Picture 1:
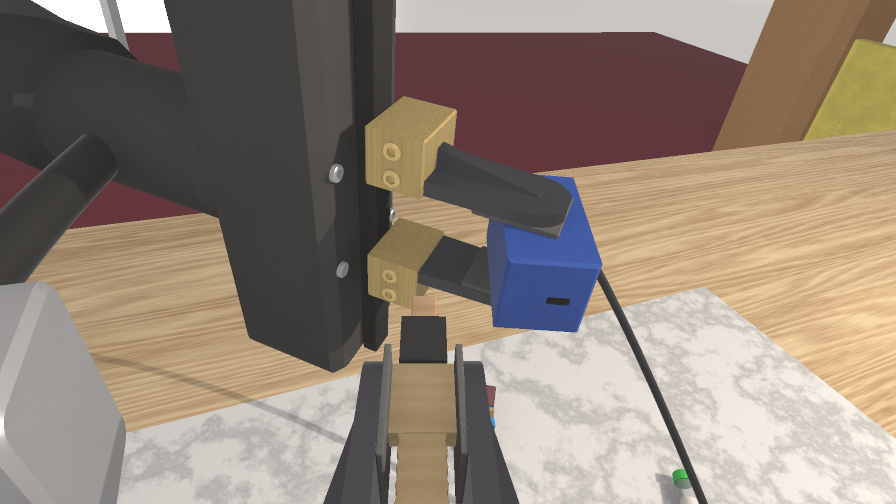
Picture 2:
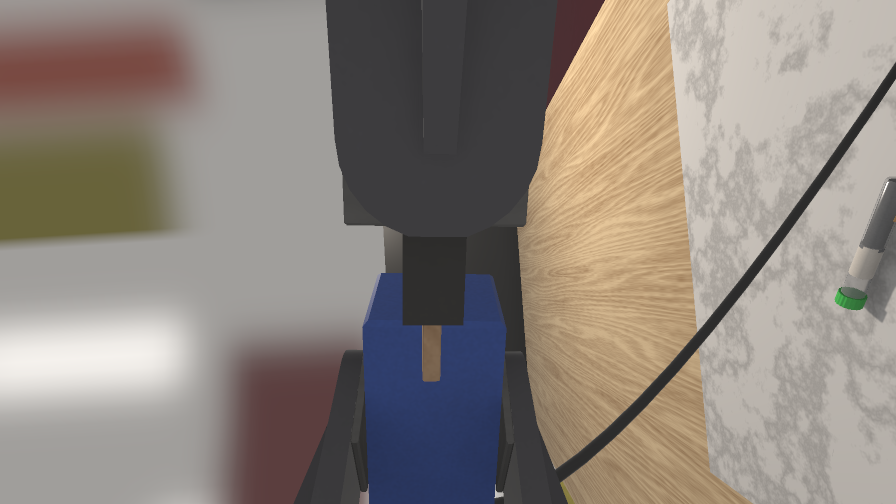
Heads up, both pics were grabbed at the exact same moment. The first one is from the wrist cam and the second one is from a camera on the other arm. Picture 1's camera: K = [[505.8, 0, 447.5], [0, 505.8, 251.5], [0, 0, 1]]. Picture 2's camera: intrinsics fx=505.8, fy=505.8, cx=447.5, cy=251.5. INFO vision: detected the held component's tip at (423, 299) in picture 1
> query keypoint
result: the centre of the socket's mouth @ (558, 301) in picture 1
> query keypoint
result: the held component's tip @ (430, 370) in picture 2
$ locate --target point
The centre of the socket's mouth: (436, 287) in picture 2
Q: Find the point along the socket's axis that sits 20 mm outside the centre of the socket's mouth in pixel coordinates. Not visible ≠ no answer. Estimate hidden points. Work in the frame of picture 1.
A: (571, 365)
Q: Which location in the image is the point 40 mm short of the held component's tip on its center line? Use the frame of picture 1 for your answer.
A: (422, 455)
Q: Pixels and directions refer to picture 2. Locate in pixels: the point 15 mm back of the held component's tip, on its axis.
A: (432, 262)
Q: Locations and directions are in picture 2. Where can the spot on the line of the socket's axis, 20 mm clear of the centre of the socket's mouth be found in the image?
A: (438, 187)
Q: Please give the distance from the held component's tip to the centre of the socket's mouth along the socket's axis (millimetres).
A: 3 mm
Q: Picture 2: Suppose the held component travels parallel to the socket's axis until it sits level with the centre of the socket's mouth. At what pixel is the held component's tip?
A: (430, 390)
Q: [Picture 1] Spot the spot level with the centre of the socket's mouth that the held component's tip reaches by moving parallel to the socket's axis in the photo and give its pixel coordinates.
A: (424, 290)
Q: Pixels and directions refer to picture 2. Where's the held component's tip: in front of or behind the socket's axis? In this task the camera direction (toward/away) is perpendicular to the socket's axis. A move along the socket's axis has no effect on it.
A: In front
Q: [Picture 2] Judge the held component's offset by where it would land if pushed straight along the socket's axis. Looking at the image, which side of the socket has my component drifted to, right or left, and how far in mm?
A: Left, 1 mm
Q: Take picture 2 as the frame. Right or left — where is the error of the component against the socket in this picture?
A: Left
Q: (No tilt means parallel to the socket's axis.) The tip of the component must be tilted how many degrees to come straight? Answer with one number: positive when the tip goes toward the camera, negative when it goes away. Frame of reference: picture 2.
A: -2.4°
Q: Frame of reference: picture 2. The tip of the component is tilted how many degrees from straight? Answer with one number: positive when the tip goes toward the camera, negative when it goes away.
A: +2.4°
